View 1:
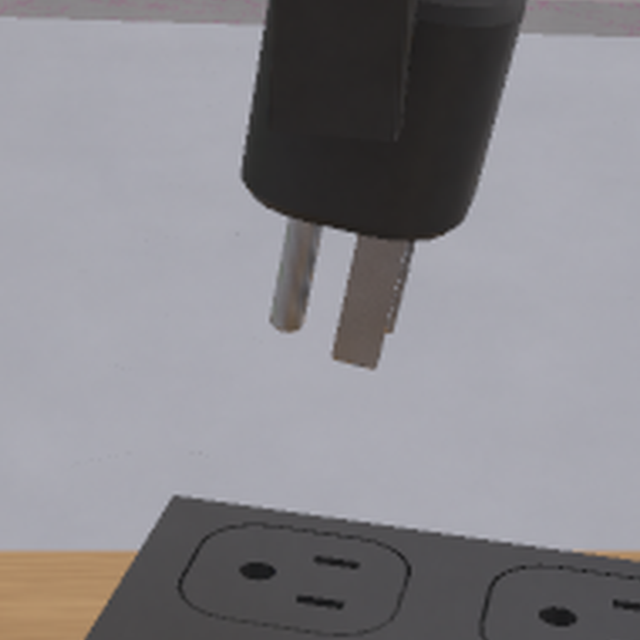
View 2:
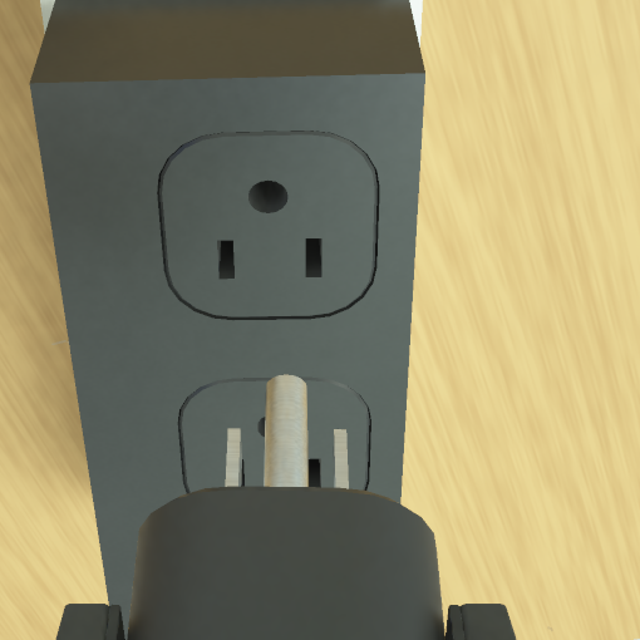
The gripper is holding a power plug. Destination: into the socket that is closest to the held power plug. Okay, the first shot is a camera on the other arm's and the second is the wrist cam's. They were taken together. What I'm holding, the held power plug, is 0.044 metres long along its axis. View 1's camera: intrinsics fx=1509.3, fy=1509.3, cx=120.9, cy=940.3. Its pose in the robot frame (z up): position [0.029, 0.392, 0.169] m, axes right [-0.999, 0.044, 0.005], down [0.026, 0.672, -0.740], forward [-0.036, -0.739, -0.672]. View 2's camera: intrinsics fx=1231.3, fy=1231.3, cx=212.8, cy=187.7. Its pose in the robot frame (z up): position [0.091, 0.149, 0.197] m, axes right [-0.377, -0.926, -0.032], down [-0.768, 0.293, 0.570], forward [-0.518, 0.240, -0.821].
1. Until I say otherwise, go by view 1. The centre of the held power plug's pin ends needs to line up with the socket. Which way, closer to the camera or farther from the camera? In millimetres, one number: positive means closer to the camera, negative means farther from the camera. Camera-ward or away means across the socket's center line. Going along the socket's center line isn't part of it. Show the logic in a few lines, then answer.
View 1: tip at (326, 336), socket at (295, 576)
View 2: tip at (286, 416), socket at (268, 230)
Let g be the gap along the axis, d the offset away from view 1's camera, and s the offset to the right in view 1
s ≈ 1.3 mm
In view 1 it looks 32.2 mm out along the axis: 0.88 g + 0.48 d = 32.2
In view 2 it looks 2.0 mm across the axis (right is positive): 0.98 d + 0.18 s = 2.0
Solving: g = 35.6 mm, d = 1.8 mm
=> 1.8
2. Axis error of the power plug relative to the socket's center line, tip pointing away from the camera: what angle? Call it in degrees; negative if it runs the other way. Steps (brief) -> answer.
If it were straight, the power plug would be seen about 70° from end-on
It's seen about 68° from end-on
Its rear end leans 70 - 68 = 2° closer to the camera, so its tip points farther from the camera
=> 2
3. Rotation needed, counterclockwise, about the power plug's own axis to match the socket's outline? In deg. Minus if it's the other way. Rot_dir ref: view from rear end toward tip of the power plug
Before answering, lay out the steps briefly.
Across its tip, its midline runs from (269, 322) to (384, 350)
Matched to the socket, that would run from (269, 322) to (384, 350)
So it's rolled about 0°
=> 0
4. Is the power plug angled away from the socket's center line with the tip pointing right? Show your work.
Tip at (326, 336)
20 mm back along its center line: (359, 183)
If it were straight, that would be at (341, 179)
The difference has a component of 18.1 px right
At about 7.85 px/mm, that's 18.1 / 7.85 = 2.3 mm
Its rear end leans asin(2.3 / 20) = 7° that way, so its tip points left
=> No
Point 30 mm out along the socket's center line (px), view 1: (313, 382)
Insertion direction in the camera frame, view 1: [0.00, 0.74, 0.67]
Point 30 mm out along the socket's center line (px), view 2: (270, 376)
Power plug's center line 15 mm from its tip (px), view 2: (286, 525)
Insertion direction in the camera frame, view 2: [0.03, -0.57, 0.82]
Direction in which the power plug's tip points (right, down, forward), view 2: [0.05, -0.67, 0.75]
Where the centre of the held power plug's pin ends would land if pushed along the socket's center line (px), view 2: (282, 235)
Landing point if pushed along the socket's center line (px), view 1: (304, 571)
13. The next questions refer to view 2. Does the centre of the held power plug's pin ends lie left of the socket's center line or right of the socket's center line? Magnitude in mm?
2.0 mm right
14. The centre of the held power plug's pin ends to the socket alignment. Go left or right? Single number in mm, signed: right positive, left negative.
-2.0
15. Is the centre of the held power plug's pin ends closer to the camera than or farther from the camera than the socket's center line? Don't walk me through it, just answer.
Farther
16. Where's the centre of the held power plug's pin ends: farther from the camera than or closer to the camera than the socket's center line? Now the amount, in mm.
1.0 mm farther
